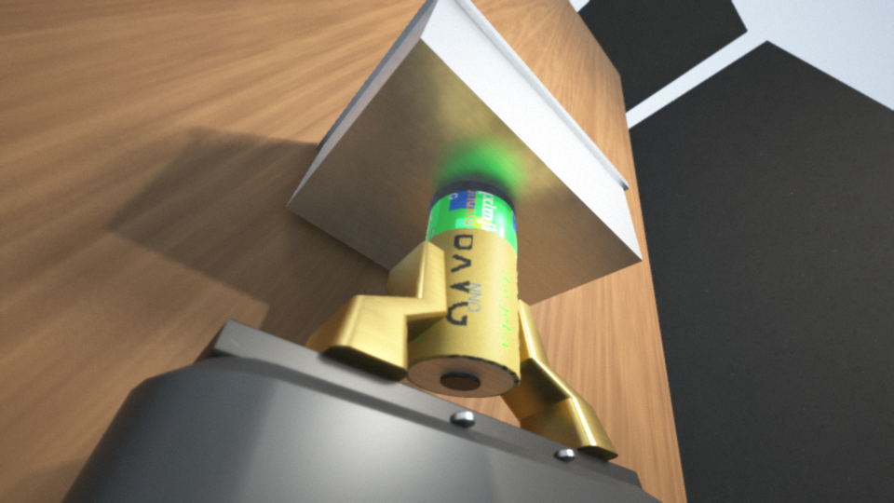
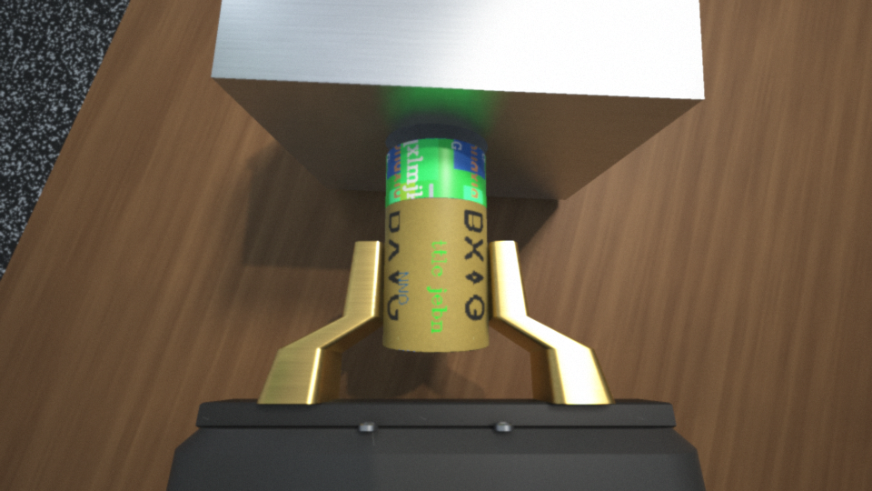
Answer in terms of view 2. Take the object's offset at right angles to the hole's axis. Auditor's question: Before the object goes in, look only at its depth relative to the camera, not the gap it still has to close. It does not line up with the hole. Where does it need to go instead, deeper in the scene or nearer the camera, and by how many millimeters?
Deeper in the scene, 1 mm
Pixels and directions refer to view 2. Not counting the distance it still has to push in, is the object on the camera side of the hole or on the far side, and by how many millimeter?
On the camera side, 1 mm.
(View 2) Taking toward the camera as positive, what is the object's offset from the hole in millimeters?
1 mm
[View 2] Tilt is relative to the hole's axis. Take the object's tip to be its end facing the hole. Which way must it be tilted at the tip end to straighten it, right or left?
right
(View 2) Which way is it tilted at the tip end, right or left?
left
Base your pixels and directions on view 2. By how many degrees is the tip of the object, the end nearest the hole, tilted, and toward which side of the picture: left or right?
3° to the left
